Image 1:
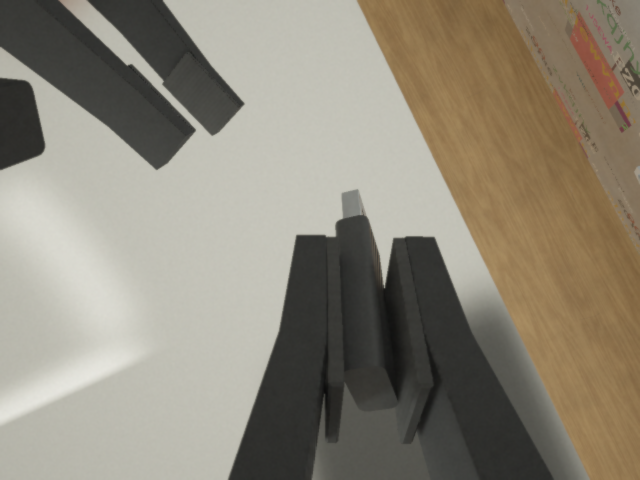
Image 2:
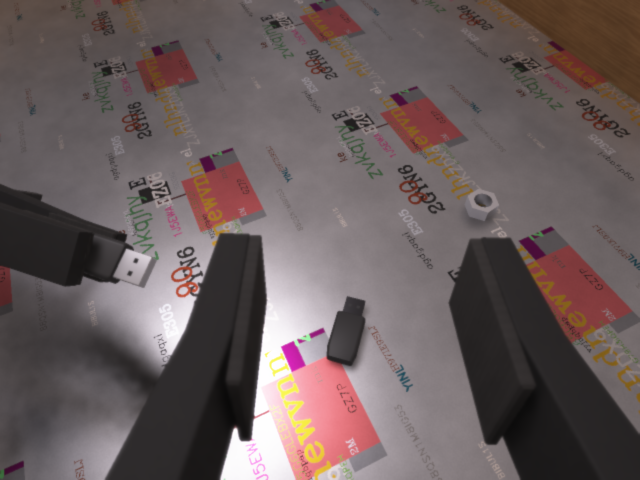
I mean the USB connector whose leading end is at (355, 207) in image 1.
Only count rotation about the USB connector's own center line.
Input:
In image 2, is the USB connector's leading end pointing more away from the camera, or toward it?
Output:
Toward
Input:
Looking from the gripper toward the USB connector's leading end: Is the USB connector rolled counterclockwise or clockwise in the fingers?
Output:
Counterclockwise
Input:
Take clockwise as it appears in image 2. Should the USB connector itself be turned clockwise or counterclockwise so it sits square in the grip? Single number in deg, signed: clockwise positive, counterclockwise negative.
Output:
-18
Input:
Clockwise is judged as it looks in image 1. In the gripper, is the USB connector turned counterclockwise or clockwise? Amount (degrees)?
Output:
Counterclockwise, 18°
